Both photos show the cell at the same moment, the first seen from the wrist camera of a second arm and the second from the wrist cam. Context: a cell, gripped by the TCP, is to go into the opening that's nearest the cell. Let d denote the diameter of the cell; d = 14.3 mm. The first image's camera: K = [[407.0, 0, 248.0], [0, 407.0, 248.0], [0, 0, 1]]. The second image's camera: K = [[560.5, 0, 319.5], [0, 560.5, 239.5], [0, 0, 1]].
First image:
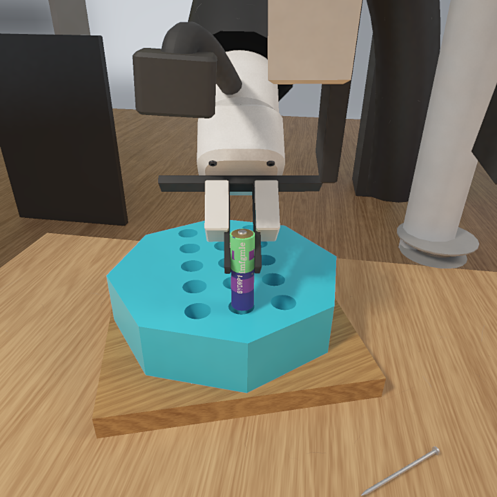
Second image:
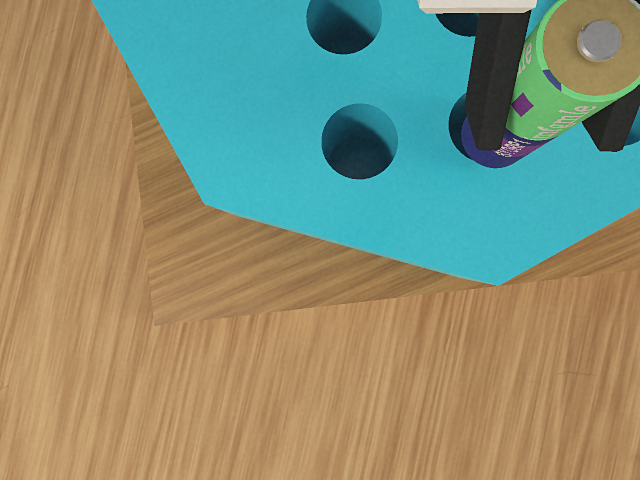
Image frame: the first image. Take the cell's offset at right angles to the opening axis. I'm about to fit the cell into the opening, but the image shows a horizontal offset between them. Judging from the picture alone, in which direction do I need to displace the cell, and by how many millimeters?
Left, 1 mm.
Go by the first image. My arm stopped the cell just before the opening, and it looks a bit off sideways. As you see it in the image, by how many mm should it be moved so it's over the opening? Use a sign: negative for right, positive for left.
+1 mm
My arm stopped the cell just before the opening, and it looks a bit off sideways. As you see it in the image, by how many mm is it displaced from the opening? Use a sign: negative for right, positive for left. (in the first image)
-1 mm
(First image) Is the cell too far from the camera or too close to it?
Too close to the camera, by 3 mm.
